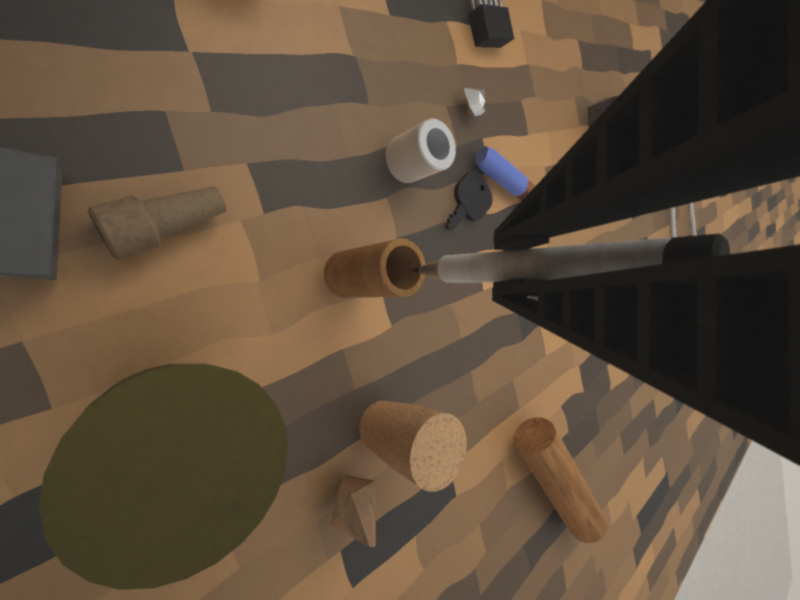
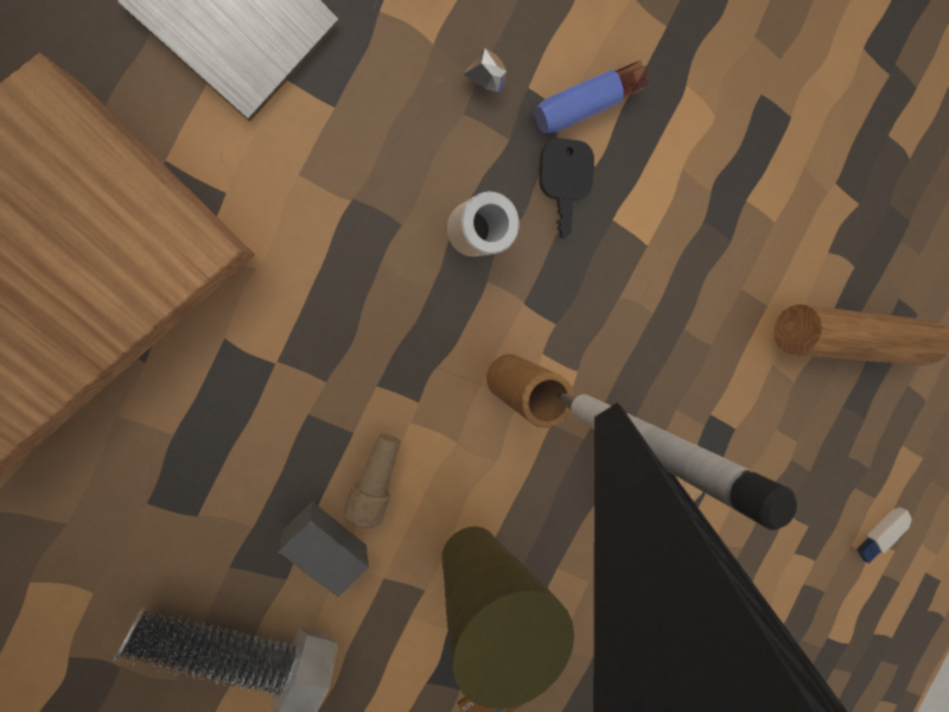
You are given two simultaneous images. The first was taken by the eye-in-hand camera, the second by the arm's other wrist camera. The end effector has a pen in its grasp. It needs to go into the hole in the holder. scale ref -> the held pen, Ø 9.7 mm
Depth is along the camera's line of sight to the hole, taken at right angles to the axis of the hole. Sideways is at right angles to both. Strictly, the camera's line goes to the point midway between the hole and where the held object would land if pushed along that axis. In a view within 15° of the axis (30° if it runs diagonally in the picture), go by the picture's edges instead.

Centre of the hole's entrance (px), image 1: (404, 267)
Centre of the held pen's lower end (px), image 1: (413, 270)
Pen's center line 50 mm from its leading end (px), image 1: (522, 265)
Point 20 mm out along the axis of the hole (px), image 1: (439, 263)
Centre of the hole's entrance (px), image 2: (548, 400)
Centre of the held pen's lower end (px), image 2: (557, 394)
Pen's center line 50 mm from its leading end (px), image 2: (637, 435)
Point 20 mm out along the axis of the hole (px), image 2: (572, 414)
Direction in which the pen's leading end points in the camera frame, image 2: [-0.31, -0.16, 0.94]
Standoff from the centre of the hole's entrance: 0.2 mm
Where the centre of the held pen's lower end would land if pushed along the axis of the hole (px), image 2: (557, 394)
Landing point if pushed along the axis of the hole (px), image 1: (412, 270)
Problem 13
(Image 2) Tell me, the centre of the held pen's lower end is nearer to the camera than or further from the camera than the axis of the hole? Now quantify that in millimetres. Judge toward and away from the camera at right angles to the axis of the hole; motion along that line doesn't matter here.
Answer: Further, 2.0 mm
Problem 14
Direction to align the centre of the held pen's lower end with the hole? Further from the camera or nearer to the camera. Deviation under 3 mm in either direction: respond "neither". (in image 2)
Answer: neither
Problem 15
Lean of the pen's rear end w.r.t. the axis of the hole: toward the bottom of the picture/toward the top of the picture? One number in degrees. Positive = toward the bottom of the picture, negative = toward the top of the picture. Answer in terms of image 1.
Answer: 2
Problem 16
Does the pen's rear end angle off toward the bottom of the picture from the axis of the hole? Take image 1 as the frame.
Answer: Yes
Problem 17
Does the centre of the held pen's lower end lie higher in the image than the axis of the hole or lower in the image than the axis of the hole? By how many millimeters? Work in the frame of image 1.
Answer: Lower, 1.4 mm
